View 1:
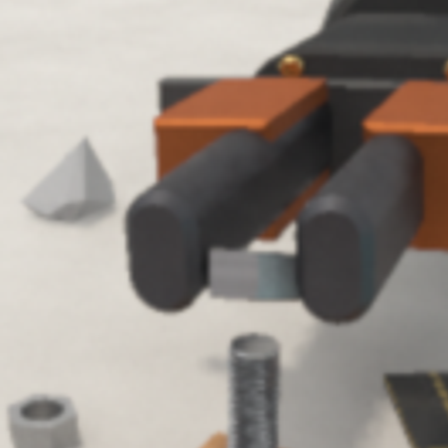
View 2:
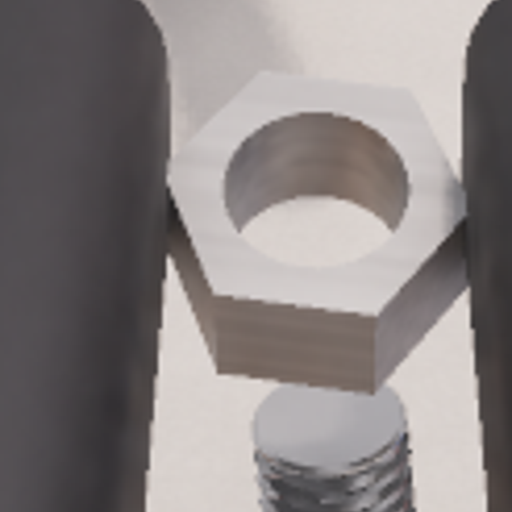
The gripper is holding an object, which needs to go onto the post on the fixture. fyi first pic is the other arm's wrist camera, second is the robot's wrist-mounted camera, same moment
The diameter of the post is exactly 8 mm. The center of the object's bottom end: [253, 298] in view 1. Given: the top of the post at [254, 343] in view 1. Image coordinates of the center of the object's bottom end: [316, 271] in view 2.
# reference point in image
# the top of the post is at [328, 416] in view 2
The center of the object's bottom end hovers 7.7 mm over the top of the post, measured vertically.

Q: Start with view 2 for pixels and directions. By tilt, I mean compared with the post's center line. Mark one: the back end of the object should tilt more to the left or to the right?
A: left

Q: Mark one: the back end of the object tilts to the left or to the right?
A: right

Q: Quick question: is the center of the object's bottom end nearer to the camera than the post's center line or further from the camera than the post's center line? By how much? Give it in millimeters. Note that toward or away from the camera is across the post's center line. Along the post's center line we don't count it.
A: Further, 1.1 mm

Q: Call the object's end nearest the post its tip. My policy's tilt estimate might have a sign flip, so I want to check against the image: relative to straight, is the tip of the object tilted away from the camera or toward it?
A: The tip is tilted away from the camera.

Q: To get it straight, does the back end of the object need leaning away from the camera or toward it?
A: Away from the camera
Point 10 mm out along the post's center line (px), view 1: [255, 281]
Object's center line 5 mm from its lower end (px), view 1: [254, 263]
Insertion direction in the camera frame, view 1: [-0.06, 0.86, 0.51]
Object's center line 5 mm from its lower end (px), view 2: [316, 210]
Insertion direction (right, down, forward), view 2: [0.08, 0.93, 0.35]
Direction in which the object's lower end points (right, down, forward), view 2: [0.00, 0.76, 0.65]
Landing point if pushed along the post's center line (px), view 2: [328, 401]
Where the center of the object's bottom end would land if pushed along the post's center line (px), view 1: [252, 347]
